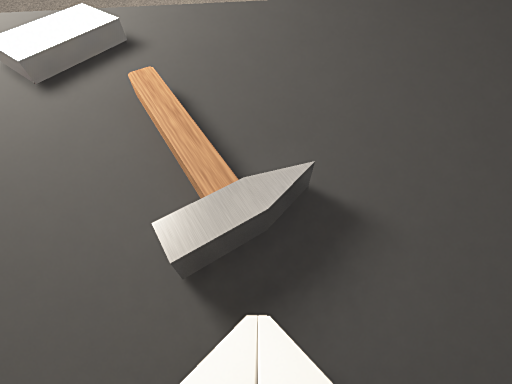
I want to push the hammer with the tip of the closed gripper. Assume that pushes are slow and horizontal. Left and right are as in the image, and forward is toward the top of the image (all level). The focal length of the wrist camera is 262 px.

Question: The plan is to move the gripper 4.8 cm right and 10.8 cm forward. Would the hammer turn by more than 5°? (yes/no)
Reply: no

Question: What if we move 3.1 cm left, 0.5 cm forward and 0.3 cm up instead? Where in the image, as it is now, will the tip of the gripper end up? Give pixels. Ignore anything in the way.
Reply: (186, 305)

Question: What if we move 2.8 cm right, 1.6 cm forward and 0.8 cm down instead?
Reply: (313, 286)
